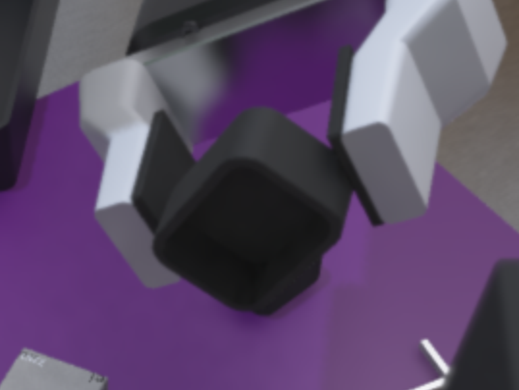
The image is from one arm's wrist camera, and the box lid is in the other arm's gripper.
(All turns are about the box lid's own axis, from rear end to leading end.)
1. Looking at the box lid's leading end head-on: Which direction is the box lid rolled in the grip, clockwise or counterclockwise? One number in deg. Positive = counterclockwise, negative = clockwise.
30
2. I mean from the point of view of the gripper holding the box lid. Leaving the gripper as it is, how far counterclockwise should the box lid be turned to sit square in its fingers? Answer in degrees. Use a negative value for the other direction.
30
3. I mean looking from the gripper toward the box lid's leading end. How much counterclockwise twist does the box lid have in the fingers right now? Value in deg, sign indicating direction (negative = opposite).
-30
